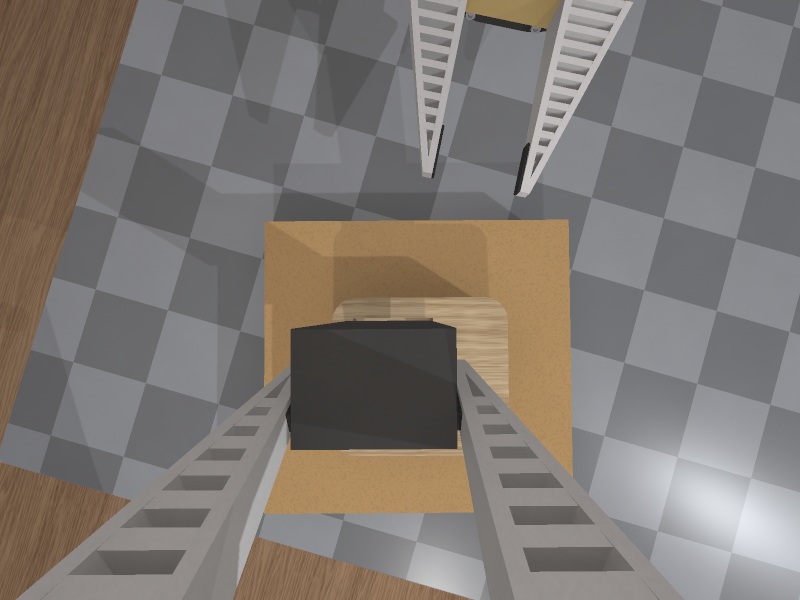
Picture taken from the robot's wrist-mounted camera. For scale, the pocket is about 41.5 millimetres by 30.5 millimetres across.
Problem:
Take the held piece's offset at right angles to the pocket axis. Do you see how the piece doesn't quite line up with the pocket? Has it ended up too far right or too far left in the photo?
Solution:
It's ended up too far left.
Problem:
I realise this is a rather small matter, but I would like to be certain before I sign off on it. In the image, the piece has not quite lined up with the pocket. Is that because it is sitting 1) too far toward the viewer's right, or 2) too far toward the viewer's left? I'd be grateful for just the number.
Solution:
2
